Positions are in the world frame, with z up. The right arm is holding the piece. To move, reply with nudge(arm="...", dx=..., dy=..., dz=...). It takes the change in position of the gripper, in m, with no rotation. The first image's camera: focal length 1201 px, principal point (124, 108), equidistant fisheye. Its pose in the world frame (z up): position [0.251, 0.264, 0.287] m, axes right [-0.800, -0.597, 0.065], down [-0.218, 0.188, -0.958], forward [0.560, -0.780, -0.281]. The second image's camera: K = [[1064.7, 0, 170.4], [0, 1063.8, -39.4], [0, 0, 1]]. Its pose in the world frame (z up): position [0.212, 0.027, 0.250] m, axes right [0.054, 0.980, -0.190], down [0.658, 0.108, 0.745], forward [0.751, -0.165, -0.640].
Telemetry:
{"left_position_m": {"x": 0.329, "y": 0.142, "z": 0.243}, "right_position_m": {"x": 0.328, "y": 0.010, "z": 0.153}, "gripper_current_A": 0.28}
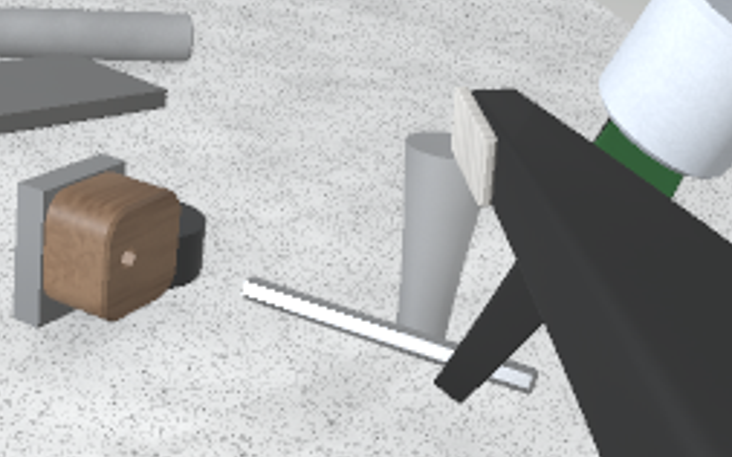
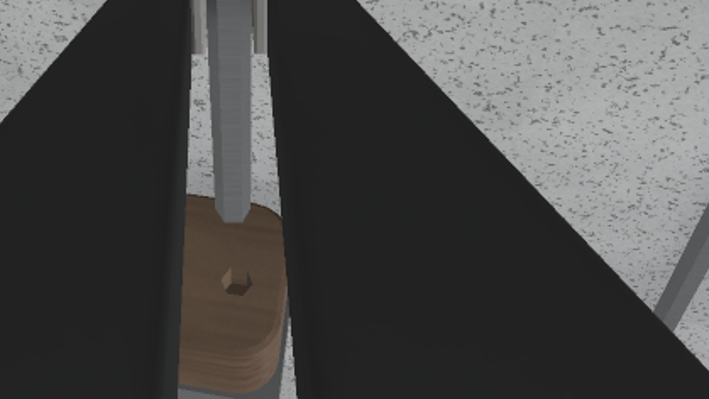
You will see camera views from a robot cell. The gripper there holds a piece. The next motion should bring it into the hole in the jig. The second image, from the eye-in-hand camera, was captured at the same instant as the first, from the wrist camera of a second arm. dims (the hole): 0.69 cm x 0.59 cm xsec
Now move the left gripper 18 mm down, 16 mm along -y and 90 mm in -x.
nudge(arm="left", dx=-0.090, dy=-0.016, dz=-0.018)
